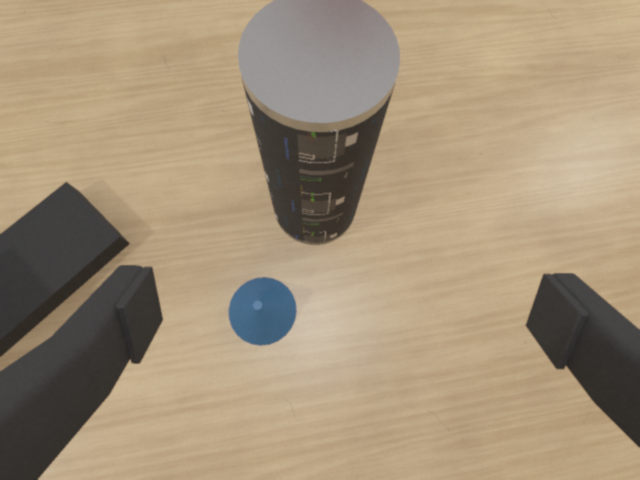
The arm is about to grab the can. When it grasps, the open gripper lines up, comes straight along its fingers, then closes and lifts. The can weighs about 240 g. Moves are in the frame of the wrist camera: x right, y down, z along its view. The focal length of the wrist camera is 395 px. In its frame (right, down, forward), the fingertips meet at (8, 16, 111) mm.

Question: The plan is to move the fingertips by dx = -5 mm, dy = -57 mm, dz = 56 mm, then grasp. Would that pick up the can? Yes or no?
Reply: Yes
